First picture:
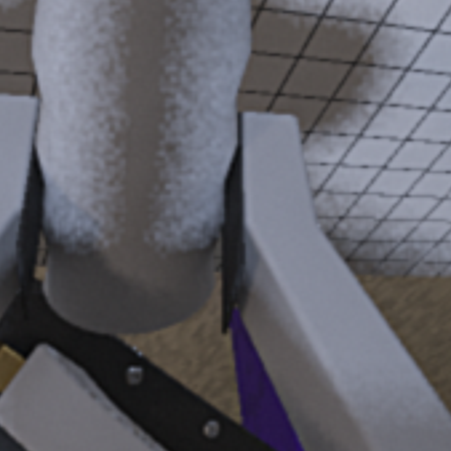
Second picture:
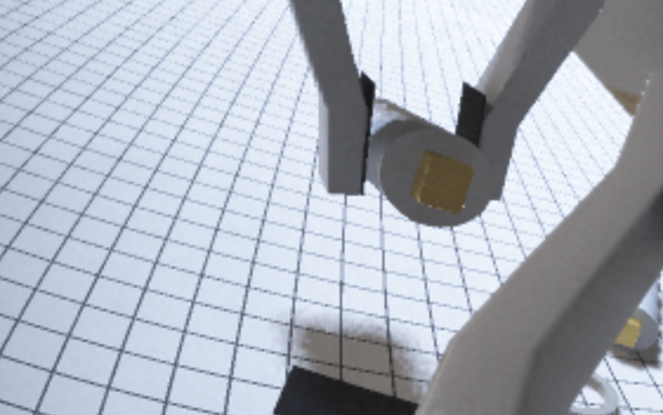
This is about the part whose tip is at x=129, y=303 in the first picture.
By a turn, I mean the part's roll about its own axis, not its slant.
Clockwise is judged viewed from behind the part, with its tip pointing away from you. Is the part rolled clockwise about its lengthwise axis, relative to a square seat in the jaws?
no
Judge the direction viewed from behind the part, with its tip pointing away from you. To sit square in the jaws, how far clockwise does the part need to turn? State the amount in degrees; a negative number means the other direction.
14.3
